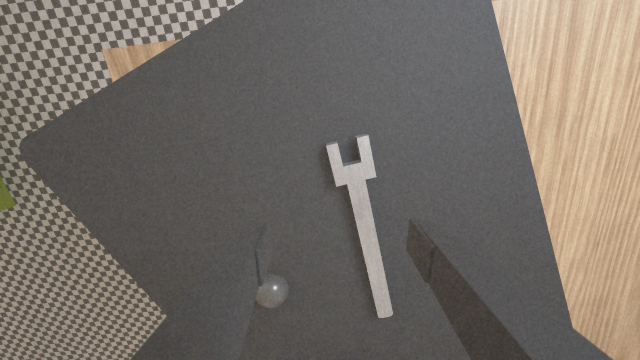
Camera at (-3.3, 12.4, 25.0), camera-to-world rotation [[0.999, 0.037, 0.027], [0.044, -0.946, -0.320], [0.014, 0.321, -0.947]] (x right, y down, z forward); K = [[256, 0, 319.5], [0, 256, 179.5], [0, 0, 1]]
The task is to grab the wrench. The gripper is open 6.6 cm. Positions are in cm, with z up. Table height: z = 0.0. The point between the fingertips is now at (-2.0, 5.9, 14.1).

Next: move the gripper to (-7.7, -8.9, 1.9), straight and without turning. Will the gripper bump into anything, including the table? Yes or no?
No

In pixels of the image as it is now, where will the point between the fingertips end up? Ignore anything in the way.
(269, 293)
